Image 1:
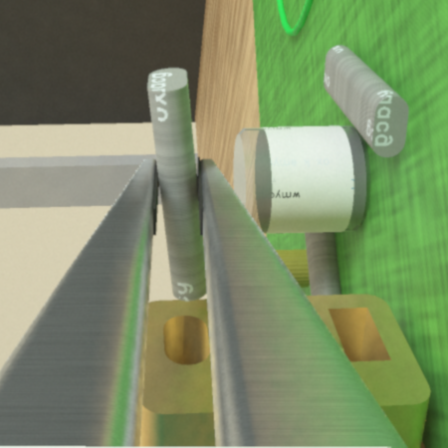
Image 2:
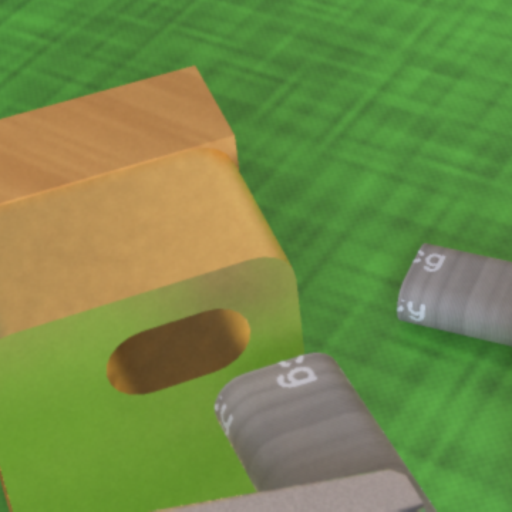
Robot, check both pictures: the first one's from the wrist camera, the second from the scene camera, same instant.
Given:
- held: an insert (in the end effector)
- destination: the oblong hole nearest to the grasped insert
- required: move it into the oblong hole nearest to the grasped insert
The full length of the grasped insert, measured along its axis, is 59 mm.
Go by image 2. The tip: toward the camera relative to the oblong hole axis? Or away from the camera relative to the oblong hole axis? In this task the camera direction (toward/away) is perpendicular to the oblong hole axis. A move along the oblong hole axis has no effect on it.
Away
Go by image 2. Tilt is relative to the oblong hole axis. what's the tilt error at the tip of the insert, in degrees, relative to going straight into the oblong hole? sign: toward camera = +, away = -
-5.2°
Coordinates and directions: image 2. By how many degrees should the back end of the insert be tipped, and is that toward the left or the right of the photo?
3.2°, toward the left.
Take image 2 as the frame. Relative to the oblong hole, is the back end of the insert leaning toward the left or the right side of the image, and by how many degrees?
Toward the right side, 3.2 degrees
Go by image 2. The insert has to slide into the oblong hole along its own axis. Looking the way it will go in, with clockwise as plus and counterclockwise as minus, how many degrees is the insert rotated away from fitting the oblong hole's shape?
+3.2°
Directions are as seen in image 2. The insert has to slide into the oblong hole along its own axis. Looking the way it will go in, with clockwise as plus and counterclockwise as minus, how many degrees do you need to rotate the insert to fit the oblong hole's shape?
-3.2°
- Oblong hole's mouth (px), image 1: (186, 339)
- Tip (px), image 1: (189, 282)
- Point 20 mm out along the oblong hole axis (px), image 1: (186, 276)
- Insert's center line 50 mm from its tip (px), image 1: (171, 112)
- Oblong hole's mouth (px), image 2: (179, 352)
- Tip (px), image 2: (277, 391)
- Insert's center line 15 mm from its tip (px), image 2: (320, 460)
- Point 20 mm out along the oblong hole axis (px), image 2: (224, 454)
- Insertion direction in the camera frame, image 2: [-0.38, -0.56, 0.74]
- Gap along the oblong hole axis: 11.2 mm
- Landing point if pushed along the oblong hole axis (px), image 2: (251, 337)
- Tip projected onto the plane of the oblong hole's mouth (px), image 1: (189, 315)
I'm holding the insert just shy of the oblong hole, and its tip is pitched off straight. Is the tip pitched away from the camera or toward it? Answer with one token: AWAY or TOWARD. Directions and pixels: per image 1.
TOWARD
